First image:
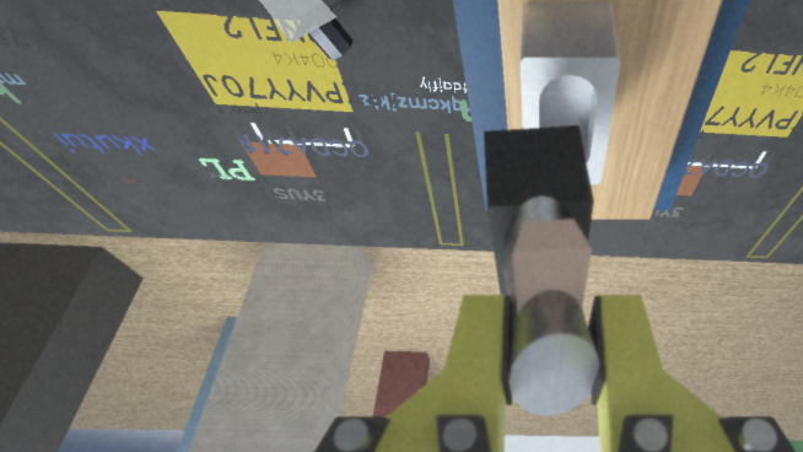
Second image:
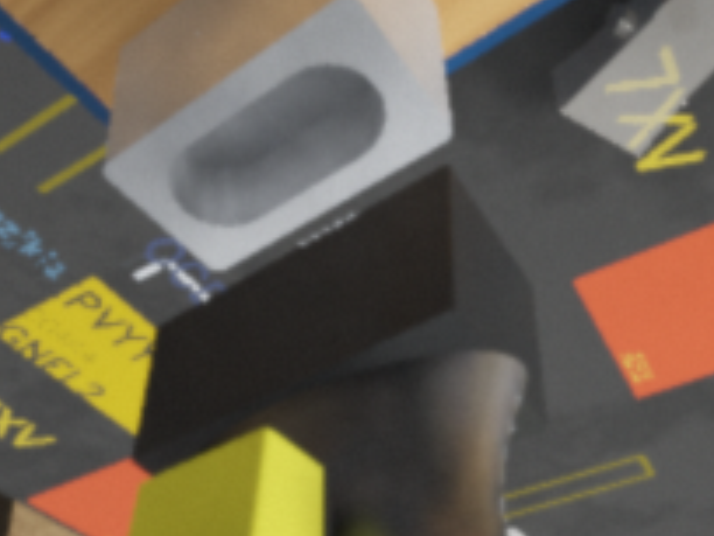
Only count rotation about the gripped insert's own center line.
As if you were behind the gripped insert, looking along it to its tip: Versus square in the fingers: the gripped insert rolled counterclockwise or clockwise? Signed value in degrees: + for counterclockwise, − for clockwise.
0
